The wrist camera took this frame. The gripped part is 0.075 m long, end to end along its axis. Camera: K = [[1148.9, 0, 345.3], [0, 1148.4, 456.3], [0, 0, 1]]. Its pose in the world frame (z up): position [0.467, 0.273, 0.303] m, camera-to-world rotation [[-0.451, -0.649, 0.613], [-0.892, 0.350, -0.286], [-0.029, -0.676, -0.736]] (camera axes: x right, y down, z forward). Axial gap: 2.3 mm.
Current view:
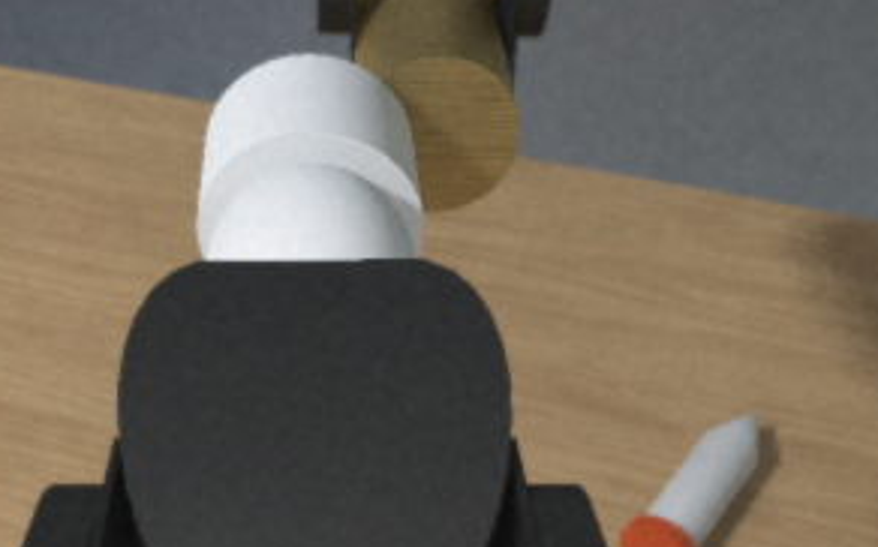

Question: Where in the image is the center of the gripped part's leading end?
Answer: [309, 151]

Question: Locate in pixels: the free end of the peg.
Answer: [437, 137]

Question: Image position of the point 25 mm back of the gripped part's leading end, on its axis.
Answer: [311, 274]

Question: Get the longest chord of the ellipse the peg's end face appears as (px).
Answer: 168

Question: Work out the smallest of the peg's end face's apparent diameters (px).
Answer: 153

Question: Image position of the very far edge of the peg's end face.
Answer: [435, 211]

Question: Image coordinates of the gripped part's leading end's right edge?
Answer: [412, 146]

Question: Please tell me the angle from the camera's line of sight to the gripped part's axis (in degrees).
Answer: 30

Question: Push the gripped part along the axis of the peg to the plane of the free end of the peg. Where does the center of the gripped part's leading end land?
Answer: [310, 143]

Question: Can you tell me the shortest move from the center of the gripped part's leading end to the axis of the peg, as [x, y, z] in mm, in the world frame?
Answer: [-7.1, -13.9, 0.3]

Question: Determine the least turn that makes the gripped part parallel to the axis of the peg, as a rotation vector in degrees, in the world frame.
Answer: [1, 3, -2]

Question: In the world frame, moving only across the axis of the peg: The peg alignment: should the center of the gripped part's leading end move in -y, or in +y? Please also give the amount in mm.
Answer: 14 mm -y

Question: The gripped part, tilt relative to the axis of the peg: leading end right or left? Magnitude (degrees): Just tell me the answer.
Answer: 2 degrees left

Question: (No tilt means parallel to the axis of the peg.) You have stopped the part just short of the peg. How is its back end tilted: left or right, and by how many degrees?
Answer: Right, 2°

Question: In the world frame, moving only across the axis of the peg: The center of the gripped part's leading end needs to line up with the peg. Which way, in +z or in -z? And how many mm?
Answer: 0 mm

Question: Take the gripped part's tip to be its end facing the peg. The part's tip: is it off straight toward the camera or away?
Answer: Toward, by 3°.

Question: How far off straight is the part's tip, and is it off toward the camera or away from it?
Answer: 3°, toward the camera

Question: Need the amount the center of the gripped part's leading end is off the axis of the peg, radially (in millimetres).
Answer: 16
